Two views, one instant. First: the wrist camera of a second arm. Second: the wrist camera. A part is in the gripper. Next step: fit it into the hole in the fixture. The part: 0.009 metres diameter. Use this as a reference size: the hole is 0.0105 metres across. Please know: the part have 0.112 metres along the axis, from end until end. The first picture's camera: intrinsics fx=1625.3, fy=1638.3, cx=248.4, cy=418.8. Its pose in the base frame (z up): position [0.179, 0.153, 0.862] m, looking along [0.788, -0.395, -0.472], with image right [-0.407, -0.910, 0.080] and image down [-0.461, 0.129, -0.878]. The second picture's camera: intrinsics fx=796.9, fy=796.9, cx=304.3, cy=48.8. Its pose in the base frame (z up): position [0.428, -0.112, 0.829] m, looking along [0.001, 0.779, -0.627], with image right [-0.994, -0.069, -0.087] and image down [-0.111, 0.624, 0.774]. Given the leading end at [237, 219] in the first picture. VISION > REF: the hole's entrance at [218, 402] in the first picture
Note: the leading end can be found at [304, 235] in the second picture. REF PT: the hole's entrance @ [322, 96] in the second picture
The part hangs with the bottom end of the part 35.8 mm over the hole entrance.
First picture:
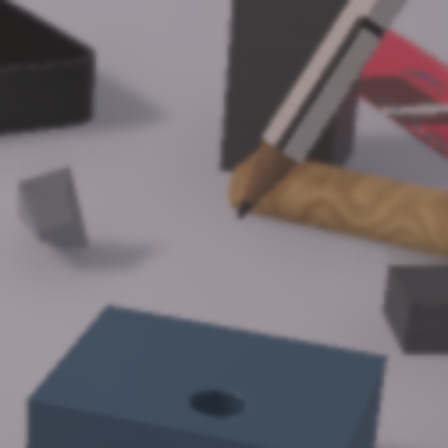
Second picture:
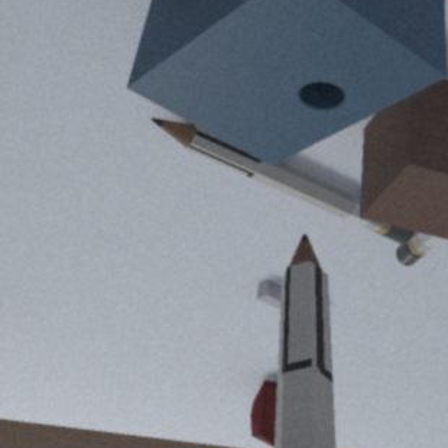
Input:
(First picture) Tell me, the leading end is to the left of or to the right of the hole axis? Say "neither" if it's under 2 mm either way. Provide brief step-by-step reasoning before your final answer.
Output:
Leading end at [237, 219], hole at [218, 402]
Gap along the axis ≈ 35.8 mm
Pushed straight in, it lands at [223, 399]
Its miss has a component of 4.6 px to the right
Scale that way ≈ 5.34 px/mm
Offset = 4.6 / 5.34 = 0.9 mm
Answer: neither
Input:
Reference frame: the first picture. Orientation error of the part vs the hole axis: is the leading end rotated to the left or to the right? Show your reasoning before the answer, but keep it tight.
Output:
Leading end at [237, 219]
30 mm back along its center line: [332, 73]
If it were straight, that would be at [251, 51]
The difference has a component of 83.3 px to the right
At about 5.86 px/mm, that's 83.3 / 5.86 = 14.2 mm
Its back end leans asin(14.2 / 30) = 28° that way, so its leading end points to the left
Answer: left
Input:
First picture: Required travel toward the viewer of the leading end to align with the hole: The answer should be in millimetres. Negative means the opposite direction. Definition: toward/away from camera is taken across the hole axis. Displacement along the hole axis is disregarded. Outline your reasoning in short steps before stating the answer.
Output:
The first picture: leading end at [237, 219], hole at [218, 402]
The second picture: leading end at [304, 235], hole at [322, 96]
Let g be the gap along the axis, d the offset away from the first picture's camera, and s the offset to the right in the first picture
s ≈ 0.9 mm
In the first picture it looks 32.4 mm out along the axis: 0.89 g + 0.46 d = 32.4
In the second picture it looks -0.9 mm across the axis (right is positive): -0.89 d + 0.46 s = -0.9
Solving: g = 35.6 mm, d = 1.5 mm
Answer: 1.5
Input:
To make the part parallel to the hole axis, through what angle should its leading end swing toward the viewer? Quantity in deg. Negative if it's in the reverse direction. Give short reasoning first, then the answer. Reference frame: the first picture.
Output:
If it were straight, the part would be seen about 69° from end-on
It's seen about 82° from end-on
Its back end leans 82 - 69 = 13° away from the viewer, so its leading end points toward the viewer
Answer: -13
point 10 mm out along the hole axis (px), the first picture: [222, 354]
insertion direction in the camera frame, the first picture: [-0.08, 0.88, 0.47]
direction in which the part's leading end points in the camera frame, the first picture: [-0.55, 0.80, 0.24]
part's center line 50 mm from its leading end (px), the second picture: [304, 436]
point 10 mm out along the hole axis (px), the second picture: [318, 132]
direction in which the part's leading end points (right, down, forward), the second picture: [0.00, -0.36, 0.93]
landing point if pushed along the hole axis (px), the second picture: [318, 92]
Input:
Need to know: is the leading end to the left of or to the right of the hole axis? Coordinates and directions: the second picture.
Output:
left
